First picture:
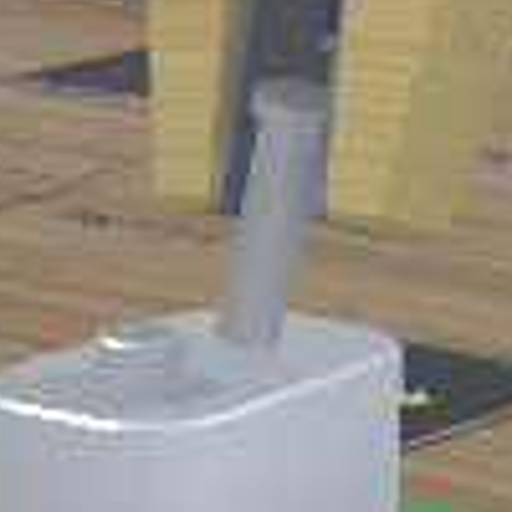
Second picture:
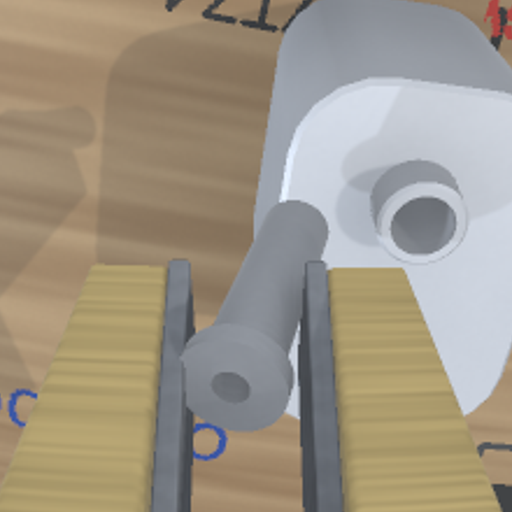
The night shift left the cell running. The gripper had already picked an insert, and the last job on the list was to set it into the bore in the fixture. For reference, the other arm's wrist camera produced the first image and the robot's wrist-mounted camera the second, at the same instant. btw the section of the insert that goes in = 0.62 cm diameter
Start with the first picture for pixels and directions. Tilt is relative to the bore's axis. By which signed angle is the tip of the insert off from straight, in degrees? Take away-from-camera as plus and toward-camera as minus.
+8°
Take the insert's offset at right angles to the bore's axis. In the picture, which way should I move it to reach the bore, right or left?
left
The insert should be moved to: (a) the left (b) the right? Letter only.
a
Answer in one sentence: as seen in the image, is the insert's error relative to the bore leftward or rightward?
Its error is rightward.
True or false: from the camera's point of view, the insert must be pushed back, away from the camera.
True
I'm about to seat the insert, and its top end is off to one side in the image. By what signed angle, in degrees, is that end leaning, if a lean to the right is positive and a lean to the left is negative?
11°
